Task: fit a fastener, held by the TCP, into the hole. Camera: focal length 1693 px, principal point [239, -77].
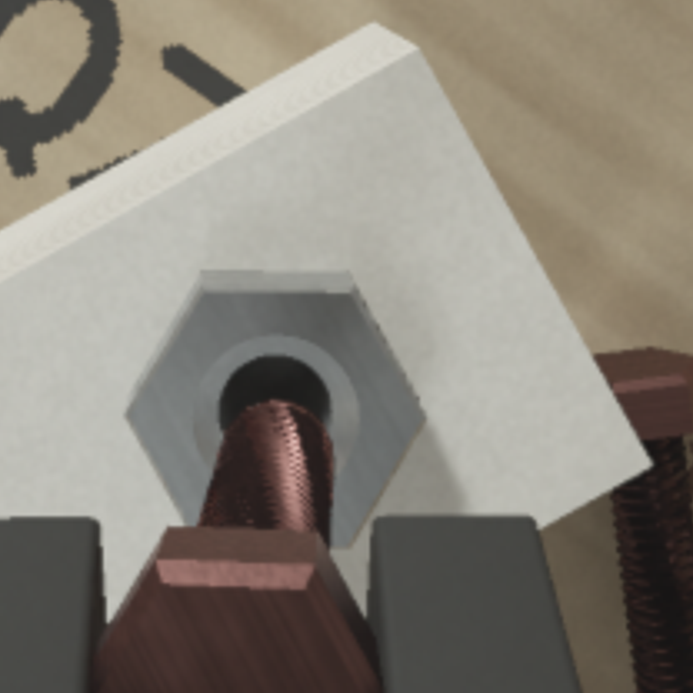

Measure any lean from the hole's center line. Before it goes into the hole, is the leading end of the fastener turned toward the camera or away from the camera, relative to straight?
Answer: away
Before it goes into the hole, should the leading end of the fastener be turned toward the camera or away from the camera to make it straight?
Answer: toward
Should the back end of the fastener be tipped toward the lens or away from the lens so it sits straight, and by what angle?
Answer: Away from the lens, 1.5°
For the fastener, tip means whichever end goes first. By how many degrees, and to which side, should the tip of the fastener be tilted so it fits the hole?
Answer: 4.3° to the left
